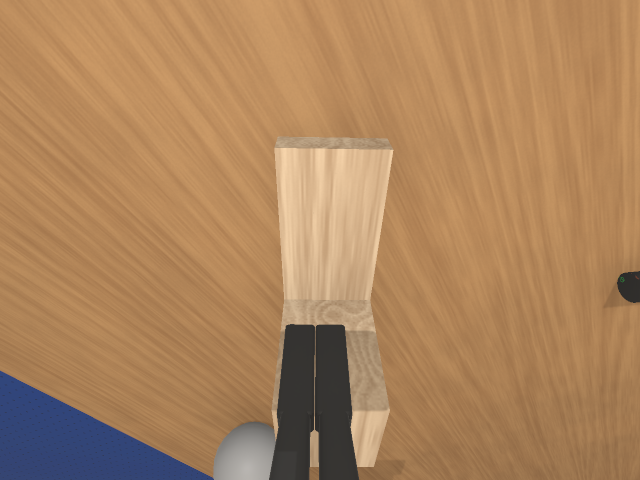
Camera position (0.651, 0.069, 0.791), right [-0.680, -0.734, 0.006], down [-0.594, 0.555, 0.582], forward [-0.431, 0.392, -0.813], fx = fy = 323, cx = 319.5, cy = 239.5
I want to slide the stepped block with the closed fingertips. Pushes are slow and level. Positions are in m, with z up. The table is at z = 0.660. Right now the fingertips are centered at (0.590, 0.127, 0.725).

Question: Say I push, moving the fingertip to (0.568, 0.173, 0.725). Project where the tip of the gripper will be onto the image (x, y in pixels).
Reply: (270, 410)

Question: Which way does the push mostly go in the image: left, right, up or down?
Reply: down

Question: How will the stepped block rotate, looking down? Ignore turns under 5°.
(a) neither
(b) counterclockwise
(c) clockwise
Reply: b

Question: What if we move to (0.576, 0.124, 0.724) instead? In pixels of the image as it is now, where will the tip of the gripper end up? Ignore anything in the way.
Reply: (350, 347)

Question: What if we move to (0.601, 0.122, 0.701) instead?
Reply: (304, 260)

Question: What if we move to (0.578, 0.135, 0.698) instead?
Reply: (321, 303)

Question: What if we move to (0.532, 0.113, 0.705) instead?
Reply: (431, 344)

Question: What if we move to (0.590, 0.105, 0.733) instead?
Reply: (373, 321)

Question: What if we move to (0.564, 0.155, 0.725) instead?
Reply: (308, 398)

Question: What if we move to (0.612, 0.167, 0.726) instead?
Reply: (184, 358)
